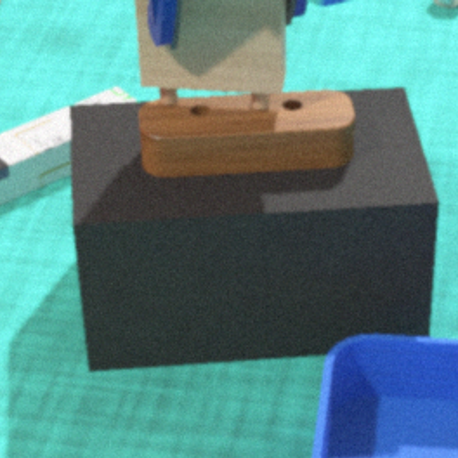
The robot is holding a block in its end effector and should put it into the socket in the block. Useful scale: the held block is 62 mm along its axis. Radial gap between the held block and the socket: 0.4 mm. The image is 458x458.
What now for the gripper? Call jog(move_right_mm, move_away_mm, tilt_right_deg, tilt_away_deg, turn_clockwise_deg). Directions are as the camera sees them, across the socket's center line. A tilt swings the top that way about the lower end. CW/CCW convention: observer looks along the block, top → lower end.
jog(10.5, -2.8, 0, 0, -12)

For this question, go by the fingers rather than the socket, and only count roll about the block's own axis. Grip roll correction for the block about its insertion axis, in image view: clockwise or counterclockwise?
counterclockwise

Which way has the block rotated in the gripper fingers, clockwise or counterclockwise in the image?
Clockwise
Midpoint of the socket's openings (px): (246, 107)
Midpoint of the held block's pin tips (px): (214, 103)
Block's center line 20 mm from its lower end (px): (212, 49)
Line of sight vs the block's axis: 59 degrees
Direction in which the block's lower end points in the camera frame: [-0.01, 0.72, 0.69]

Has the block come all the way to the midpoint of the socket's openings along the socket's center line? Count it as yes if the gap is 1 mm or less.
Yes
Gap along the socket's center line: 0 mm
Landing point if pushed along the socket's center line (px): (214, 103)
